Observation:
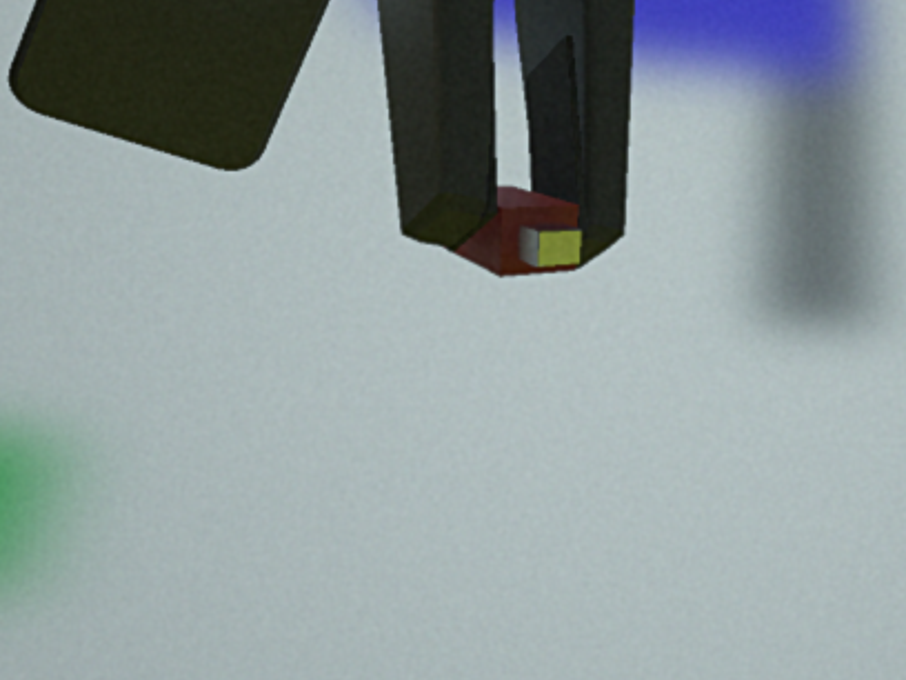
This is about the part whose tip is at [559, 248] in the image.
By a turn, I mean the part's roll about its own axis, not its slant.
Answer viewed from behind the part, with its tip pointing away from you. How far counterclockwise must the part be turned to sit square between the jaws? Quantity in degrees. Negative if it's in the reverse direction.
+13

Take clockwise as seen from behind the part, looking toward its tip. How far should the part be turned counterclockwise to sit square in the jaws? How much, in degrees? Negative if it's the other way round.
+13

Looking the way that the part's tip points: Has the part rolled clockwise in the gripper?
yes

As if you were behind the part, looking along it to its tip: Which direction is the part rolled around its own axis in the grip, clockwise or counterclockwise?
clockwise
